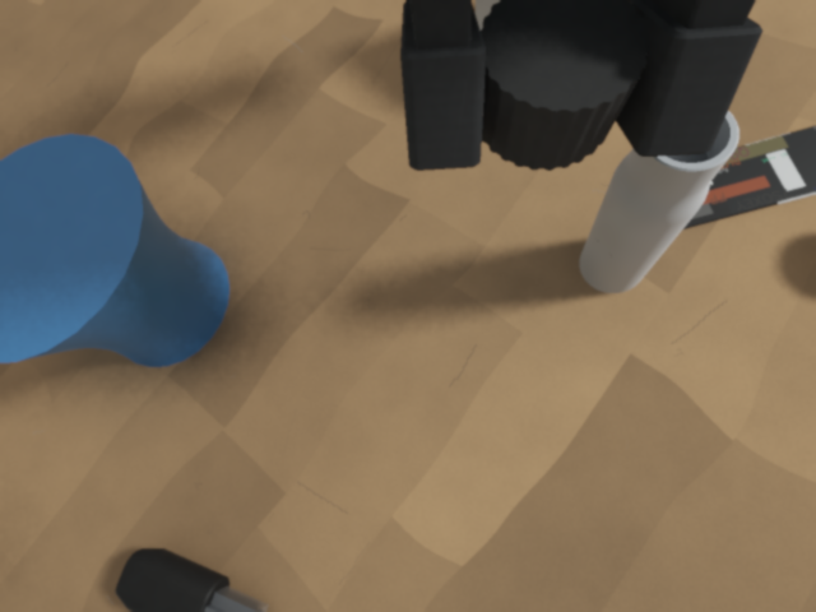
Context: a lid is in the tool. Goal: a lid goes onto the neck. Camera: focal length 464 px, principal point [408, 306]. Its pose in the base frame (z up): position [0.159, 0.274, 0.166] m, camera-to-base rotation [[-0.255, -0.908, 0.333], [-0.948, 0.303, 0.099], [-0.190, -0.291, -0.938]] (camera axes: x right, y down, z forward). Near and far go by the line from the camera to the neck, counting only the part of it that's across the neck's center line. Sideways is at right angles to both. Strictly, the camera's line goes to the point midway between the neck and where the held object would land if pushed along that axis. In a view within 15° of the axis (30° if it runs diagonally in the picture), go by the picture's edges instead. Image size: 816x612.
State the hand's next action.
Swing the lid's top 7 degrees to the left, pivoting on its leading end. Shift the lid 24.2 mm to the right and 18.1 mm further from the camera. Then slide it straight on.
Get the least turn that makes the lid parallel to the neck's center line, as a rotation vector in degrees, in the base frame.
[-6, 3, 0]
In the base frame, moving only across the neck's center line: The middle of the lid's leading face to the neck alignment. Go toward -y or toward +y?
-y
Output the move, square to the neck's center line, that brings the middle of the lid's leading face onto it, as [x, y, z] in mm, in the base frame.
[-0.9, -30.2, 0.0]
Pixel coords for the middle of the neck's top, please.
[689, 131]
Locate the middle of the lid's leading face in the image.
[541, 109]
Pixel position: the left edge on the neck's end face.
[643, 122]
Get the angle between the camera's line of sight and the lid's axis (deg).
40
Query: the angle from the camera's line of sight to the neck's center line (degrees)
40
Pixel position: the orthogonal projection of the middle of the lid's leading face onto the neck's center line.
[741, 44]
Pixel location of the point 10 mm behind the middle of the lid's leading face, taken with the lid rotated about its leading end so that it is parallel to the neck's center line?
[547, 59]
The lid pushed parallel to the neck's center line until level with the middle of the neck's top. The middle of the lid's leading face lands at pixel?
[533, 180]
